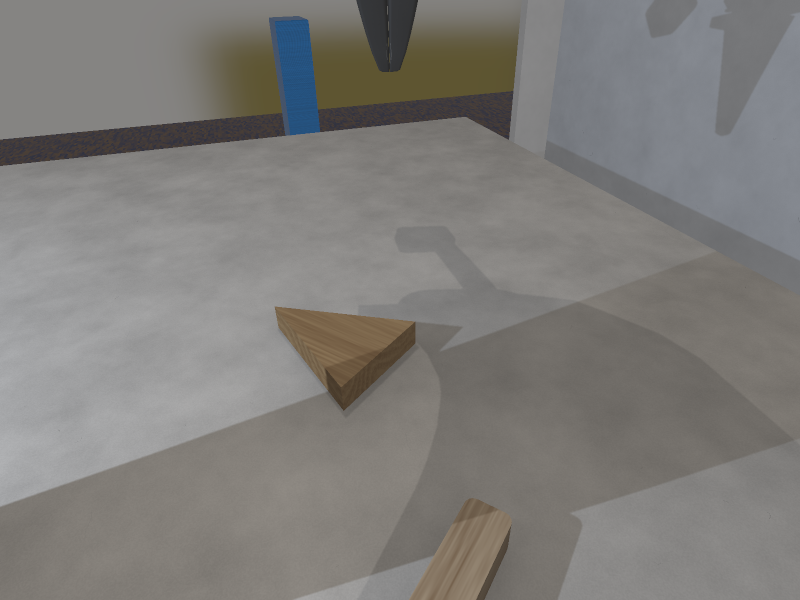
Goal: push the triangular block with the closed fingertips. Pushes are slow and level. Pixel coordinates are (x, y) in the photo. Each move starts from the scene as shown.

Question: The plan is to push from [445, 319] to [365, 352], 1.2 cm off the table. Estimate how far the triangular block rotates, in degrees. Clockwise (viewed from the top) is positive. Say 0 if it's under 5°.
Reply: 21

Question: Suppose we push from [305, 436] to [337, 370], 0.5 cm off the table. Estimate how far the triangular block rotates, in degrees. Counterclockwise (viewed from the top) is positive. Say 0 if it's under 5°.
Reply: 23

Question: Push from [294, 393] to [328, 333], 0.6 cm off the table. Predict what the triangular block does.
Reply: It slides, and turns clockwise by about 20° (seen from above).

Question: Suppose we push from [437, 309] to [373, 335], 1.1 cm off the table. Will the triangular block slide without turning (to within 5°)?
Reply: No.

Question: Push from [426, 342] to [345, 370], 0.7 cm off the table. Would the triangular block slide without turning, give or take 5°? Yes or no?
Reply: No
